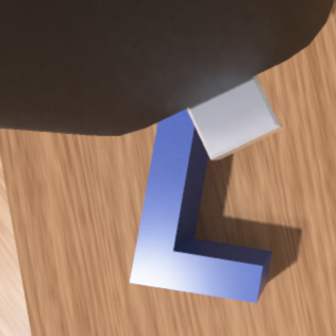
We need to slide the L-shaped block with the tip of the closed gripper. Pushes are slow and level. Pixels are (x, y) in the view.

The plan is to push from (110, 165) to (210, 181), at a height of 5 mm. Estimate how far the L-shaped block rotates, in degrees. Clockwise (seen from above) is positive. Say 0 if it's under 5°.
31
